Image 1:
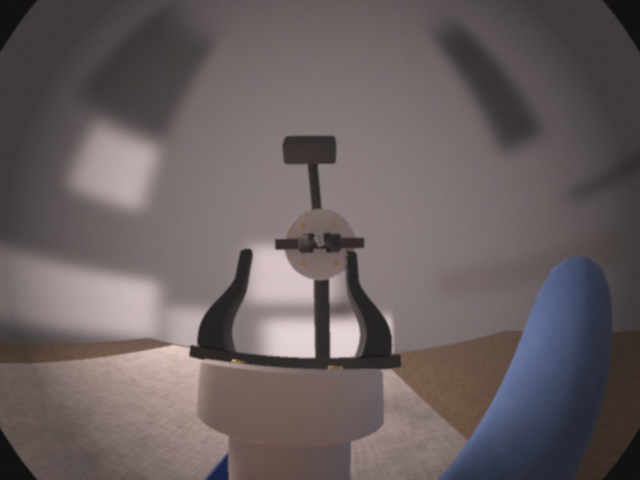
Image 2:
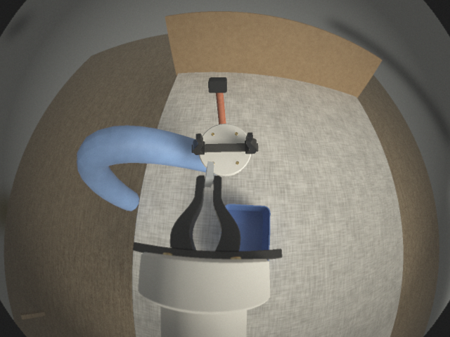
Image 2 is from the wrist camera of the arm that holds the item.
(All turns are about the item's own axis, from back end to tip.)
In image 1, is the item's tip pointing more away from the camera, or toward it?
toward

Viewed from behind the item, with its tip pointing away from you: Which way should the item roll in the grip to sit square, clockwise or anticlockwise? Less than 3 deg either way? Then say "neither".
anticlockwise

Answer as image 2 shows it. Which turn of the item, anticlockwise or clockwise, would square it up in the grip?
anticlockwise

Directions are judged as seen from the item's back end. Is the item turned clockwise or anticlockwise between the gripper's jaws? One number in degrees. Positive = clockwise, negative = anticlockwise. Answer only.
12
